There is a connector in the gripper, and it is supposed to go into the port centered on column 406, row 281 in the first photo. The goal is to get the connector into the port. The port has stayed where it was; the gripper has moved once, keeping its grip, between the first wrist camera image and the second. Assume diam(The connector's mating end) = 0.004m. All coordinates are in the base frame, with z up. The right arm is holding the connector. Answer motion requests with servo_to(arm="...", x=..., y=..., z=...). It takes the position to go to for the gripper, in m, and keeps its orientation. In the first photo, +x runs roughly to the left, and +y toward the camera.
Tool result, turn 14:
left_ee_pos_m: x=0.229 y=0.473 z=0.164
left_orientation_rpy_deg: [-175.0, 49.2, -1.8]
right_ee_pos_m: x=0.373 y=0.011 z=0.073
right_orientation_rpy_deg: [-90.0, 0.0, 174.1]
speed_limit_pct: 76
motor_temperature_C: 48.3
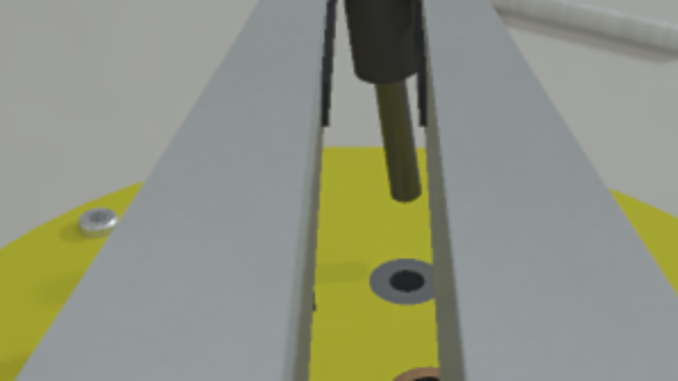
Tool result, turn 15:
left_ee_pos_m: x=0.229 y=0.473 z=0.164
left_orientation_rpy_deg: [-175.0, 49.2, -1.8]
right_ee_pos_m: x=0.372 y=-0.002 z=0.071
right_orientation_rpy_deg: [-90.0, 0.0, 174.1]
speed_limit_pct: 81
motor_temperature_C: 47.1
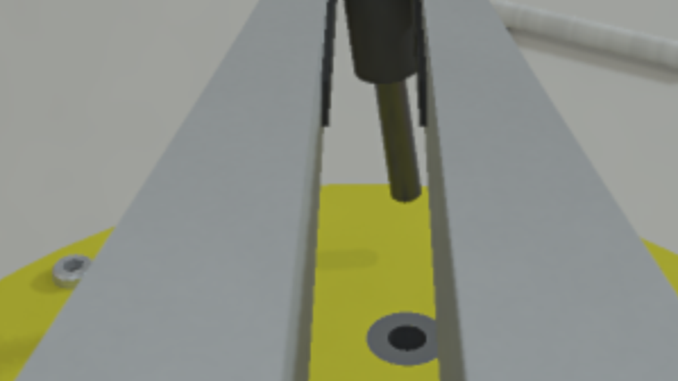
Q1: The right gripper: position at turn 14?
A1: x=0.373 y=0.011 z=0.073
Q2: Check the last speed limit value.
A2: 81%
